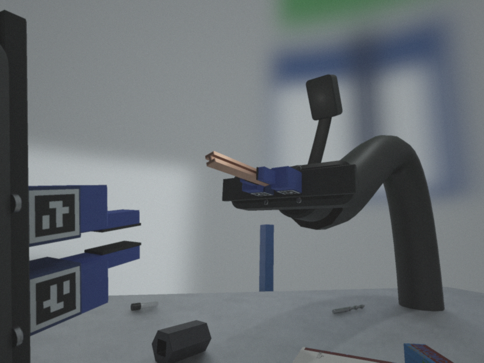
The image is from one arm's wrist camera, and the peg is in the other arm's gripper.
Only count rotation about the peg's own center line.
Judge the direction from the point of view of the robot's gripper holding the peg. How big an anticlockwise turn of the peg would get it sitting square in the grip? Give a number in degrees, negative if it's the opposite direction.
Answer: 17

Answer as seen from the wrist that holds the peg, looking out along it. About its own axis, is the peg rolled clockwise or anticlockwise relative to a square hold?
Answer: Clockwise

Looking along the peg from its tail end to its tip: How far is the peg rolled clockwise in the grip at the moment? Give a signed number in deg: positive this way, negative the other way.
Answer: 17

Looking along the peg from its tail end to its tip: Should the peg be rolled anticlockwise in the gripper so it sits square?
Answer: Yes
